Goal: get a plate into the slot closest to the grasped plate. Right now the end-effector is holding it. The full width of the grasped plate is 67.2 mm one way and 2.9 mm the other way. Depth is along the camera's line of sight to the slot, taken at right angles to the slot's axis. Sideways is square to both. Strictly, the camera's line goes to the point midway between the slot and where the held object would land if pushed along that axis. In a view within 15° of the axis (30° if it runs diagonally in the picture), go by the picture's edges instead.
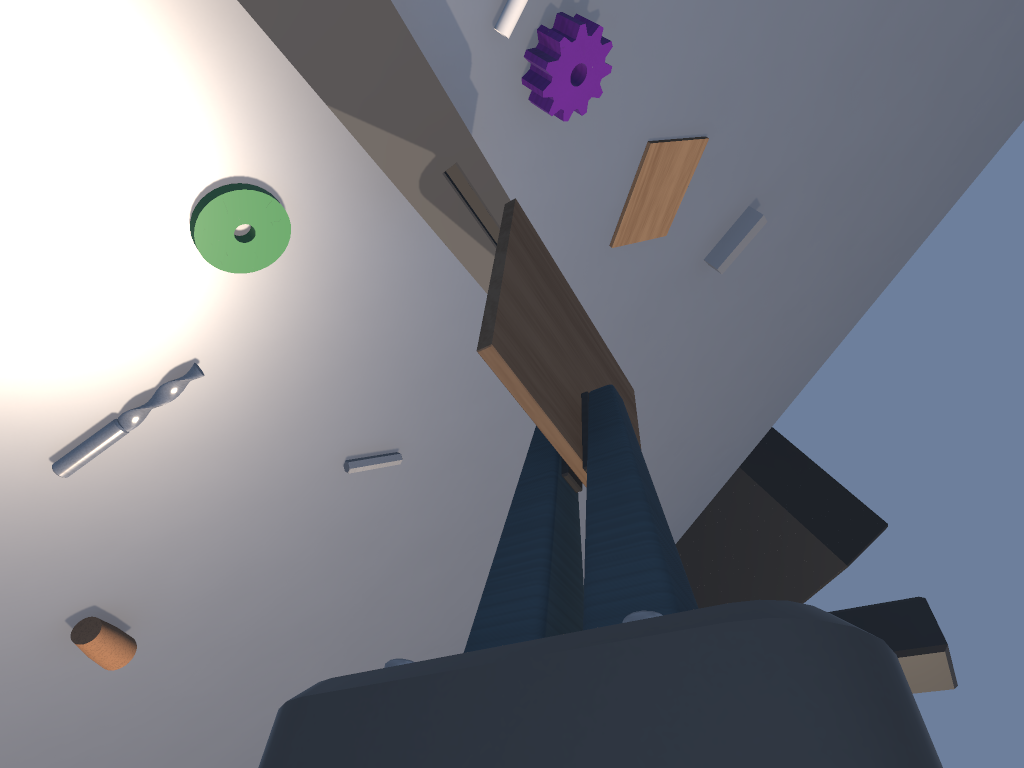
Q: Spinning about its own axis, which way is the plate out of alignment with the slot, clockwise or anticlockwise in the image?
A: It's out anticlockwise.
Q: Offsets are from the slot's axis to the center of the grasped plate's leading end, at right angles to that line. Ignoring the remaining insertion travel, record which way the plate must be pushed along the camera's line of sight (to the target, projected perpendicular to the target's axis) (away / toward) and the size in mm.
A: Away, 3.4 mm
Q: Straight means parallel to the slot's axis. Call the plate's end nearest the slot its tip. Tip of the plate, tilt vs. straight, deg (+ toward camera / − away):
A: -28°
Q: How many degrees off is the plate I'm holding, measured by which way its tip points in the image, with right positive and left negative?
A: 19°
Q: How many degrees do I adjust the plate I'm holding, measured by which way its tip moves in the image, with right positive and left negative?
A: -19°
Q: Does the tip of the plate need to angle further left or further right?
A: Further left
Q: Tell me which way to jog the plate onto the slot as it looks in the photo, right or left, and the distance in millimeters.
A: Left, 7.2 millimeters
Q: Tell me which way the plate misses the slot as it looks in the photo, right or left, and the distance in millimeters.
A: Right, 7.2 millimeters
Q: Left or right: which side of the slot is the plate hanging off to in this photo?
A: right
